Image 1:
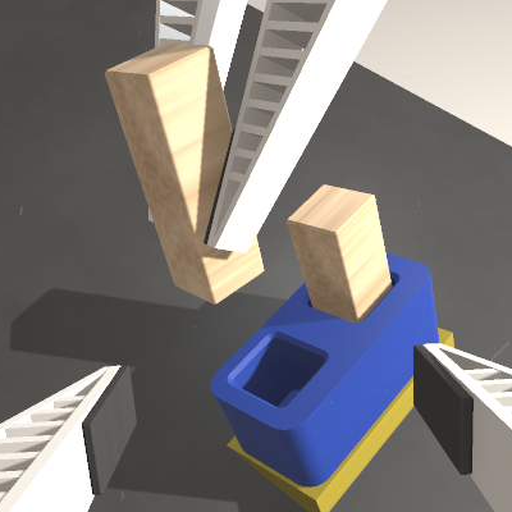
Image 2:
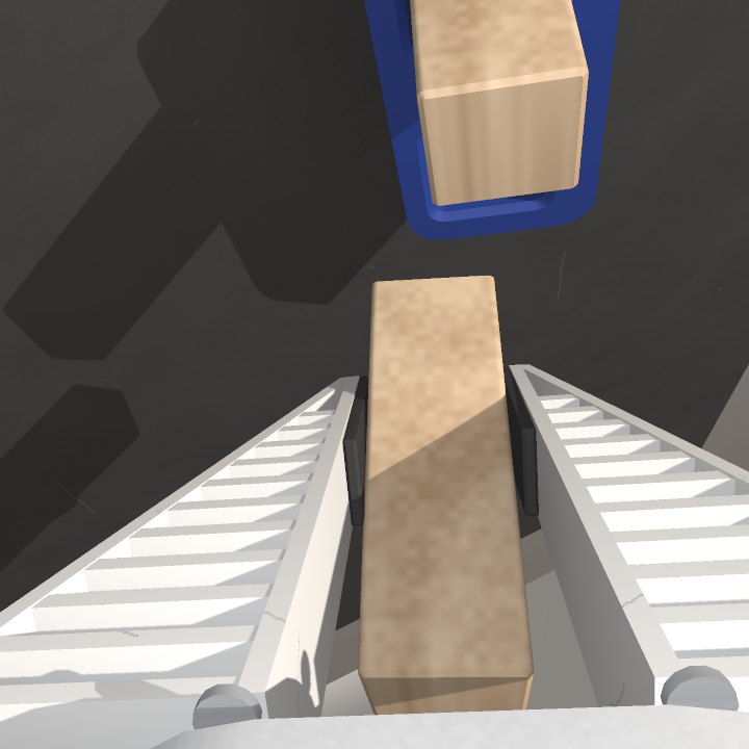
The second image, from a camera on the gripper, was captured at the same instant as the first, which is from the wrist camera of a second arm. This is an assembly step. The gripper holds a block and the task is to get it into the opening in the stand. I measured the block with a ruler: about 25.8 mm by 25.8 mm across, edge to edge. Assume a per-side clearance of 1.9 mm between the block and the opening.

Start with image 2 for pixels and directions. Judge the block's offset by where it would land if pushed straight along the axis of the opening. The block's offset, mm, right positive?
-16.0 mm
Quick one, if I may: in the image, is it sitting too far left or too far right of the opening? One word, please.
left
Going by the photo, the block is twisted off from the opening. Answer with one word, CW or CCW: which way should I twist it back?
CCW
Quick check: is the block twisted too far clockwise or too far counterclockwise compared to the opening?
clockwise
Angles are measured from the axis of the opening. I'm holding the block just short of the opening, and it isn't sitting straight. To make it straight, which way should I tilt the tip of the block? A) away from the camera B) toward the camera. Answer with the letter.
B
